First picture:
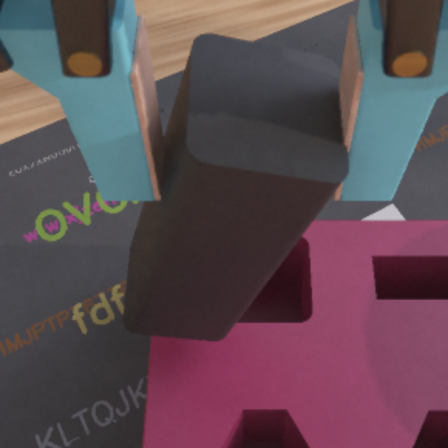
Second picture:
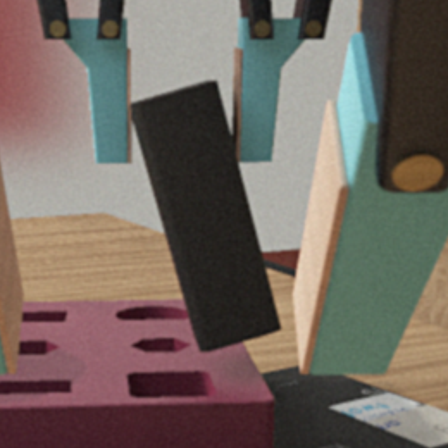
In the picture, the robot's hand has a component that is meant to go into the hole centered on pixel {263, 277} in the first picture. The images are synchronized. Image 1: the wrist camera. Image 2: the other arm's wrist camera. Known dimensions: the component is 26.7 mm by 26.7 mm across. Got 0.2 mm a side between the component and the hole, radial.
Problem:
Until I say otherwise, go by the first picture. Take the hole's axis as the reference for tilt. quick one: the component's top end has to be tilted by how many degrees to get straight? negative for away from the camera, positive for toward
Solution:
-2°
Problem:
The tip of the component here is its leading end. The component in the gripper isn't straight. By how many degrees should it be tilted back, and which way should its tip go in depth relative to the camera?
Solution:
2°, tip toward the camera
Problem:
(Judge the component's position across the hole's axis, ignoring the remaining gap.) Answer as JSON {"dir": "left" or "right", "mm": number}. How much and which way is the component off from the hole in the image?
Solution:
{"dir": "left", "mm": 22.8}
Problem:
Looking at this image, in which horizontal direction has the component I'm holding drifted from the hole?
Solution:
To the left.
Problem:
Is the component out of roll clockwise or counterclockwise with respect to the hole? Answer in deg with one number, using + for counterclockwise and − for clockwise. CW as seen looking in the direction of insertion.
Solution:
0
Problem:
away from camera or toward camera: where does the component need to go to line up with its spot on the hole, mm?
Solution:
away from camera, 7.6 mm
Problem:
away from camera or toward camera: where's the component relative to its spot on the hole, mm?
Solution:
toward camera, 7.6 mm
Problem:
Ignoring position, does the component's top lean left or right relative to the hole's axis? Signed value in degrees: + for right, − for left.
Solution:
16
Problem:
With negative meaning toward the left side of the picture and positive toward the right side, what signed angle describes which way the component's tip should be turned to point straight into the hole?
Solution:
+16°
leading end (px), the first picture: (178, 287)
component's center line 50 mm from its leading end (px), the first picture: (226, 190)
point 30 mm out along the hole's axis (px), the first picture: (265, 225)
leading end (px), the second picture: (236, 332)
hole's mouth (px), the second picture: (170, 383)
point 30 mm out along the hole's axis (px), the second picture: (170, 291)
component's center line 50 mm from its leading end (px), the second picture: (195, 182)
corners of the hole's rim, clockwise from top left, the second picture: (126, 372), (208, 370), (218, 396), (129, 398)
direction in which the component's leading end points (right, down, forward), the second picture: [0.27, 0.92, 0.26]
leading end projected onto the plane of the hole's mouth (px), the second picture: (235, 373)
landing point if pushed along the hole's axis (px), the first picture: (183, 308)
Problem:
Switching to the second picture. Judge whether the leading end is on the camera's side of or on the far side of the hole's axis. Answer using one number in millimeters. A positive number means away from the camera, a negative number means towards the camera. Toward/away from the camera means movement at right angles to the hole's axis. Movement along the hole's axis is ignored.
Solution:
11.8
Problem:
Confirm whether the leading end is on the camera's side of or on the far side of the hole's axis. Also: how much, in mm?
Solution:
far side, 11.8 mm
